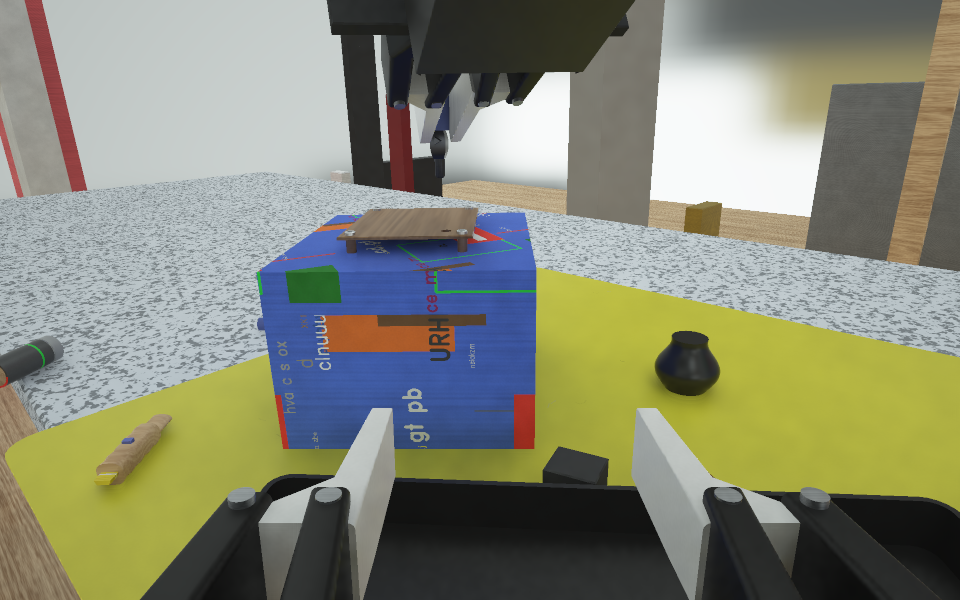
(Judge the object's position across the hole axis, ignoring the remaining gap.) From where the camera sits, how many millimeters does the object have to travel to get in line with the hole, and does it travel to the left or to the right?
1.9 mm, to the right
